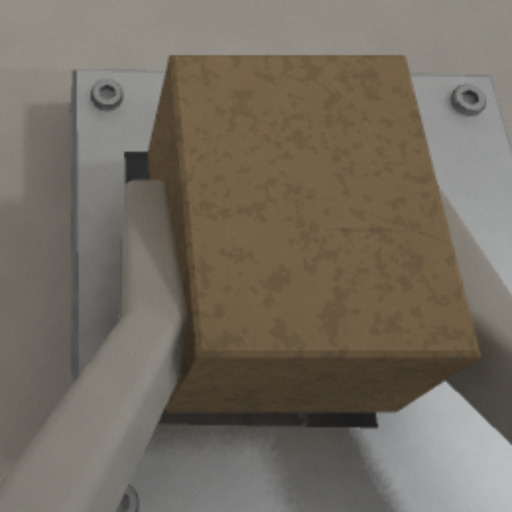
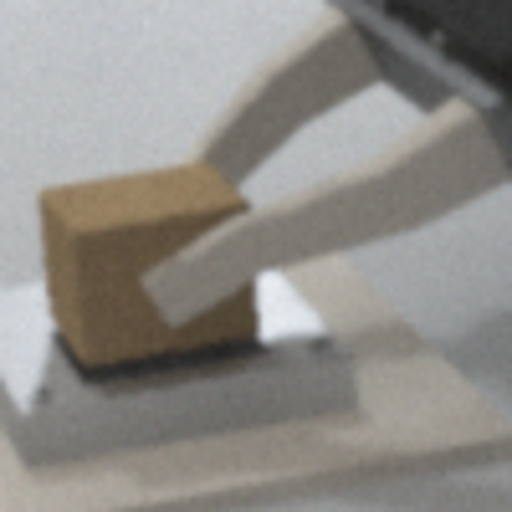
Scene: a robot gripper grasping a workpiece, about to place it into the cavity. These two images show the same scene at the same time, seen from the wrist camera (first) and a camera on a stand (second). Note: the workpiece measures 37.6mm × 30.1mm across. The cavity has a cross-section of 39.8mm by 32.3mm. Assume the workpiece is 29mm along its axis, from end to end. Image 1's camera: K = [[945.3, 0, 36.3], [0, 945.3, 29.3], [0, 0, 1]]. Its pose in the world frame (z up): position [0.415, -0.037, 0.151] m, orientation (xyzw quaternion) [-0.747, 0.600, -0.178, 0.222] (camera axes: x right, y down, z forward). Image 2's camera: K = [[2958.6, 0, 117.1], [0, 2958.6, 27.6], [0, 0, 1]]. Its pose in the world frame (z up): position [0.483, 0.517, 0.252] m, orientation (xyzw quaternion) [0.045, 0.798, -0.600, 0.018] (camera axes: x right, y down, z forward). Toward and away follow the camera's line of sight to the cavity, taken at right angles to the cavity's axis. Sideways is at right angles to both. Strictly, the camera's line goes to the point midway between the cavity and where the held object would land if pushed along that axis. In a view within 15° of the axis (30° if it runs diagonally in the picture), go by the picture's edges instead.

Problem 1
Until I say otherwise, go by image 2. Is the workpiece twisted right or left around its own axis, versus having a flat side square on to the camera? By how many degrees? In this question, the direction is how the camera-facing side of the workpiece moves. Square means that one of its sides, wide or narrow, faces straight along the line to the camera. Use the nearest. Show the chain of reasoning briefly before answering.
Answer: Across its lower end, its midline runs from (69, 342) to (236, 312)
Square to the camera, that would run from (67, 334) to (240, 320)
So it's rolled about 14° right
Answer: right, 14°
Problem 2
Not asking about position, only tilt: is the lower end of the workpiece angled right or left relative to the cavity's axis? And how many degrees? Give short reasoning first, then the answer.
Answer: Lower end at (153, 327)
20 mm back along its center line: (146, 237)
If it were straight, that would be at (146, 237)
The difference has a component of 0.0 px right
At about 4.83 px/mm, that's 0.0 / 4.83 = 0.0 mm
Its upper end leans asin(0.0 / 20) = 0° that way
Answer: 0°
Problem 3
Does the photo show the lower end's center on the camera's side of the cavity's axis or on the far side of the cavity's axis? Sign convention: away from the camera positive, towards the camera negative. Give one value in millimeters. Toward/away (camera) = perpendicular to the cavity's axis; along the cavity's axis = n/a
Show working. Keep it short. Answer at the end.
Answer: Image 2: lower end at (153, 327), cavity at (158, 341)
Image 1: lower end at (261, 273), cavity at (241, 278)
Let g be the gap along the axis, d the offset away from image 2's camera, and s the offset to the right in image 2
s ≈ -0.6 mm
In image 2 it looks 3.1 mm out along the axis: 0.93 g + 0.38 d = 3.1
In image 1 it looks 2.1 mm across the axis (right is positive): 0.94 d + 0.33 s = 2.1
Solving: g = 2.3 mm, d = 2.4 mm
Answer: 2.4
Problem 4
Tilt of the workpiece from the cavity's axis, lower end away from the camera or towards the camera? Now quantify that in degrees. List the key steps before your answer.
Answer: If it were straight, the workpiece would be seen about 68° from end-on
It's seen about 68° from end-on
Its upper end leans 68 - 68 = 0°
Answer: 0°
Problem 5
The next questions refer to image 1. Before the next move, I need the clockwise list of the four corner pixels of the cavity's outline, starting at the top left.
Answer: (124, 151), (331, 154), (378, 428), (134, 423)
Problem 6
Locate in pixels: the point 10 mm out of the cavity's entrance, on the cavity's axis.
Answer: (254, 254)
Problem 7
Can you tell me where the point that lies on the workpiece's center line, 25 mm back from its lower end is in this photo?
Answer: (303, 204)
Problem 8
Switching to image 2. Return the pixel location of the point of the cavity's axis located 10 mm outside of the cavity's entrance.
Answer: (154, 297)
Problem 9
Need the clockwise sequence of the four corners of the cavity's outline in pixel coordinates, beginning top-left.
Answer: (47, 331), (227, 299), (272, 353), (84, 386)
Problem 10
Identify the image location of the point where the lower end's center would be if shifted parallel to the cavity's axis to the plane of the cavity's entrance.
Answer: (154, 337)
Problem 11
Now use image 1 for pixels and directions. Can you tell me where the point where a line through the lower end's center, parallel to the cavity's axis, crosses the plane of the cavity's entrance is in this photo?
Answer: (258, 278)
